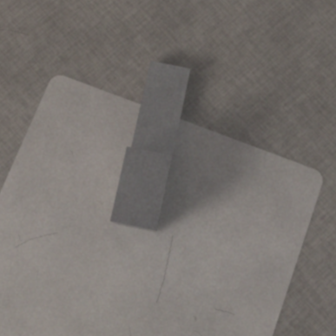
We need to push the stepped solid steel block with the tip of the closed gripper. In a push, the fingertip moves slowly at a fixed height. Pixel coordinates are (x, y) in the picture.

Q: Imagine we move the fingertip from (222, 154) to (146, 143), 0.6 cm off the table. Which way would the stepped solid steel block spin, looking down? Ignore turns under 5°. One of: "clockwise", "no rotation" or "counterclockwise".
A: counterclockwise
